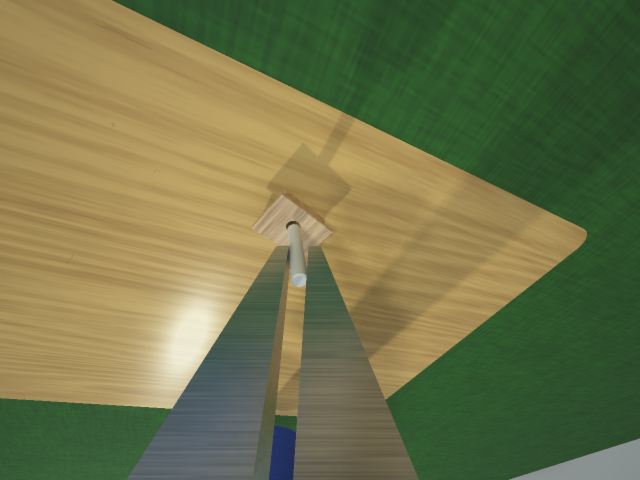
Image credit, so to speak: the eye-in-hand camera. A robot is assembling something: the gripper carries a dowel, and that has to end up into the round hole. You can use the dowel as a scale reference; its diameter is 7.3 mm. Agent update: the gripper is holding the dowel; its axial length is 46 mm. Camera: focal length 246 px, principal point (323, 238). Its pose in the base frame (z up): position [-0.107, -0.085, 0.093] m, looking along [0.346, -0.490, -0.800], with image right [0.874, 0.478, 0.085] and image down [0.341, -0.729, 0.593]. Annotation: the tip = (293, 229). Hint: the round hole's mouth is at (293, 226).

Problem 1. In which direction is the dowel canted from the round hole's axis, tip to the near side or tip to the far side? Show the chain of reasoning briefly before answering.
If it were straight, the dowel would be seen about 34° from end-on
It's seen about 28° from end-on
Its tail end leans 34 - 28 = 6° to the near side, so its tip points to the far side
So: far side
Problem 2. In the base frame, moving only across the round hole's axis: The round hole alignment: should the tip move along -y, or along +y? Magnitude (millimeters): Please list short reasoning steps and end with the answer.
Move right ≈ -0.4 mm, along [0.92, 0.40, 0.00]
Move to the far side ≈ 0.4 mm, along [0.40, -0.92, 0.00]
y: -0.4 × 0.4 + 0.4 × -0.92 = -0.5 mm
So: 0.5 mm -y
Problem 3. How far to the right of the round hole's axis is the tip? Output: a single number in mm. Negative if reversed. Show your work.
Tip at (293, 229), round hole at (293, 226)
Gap along the axis ≈ 3.0 mm
Pushed straight in, it lands at (293, 226)
Its miss has a component of 0.7 px right
Scale that way ≈ 1.73 px/mm
Offset = 0.7 / 1.73 = 0.4 mm
So: +0.4
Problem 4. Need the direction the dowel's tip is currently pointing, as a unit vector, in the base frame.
[-0.01, -0.12, -0.99]
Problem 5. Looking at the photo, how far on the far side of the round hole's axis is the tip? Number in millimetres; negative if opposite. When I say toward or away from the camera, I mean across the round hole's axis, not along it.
-0.4
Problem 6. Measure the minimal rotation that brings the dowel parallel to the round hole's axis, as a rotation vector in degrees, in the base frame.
[7, -1, 0]
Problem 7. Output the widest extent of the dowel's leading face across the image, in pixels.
10
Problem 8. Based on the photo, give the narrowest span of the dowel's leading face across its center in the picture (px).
9
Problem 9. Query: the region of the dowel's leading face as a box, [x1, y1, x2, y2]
[288, 224, 298, 233]
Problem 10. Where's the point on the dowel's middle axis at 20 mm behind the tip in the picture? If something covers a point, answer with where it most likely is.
(296, 247)
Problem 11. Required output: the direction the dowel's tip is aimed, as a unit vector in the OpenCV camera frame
[-0.16, -0.50, 0.85]
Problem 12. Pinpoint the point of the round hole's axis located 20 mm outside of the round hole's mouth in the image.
(292, 248)
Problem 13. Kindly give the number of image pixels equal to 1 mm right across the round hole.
1.7
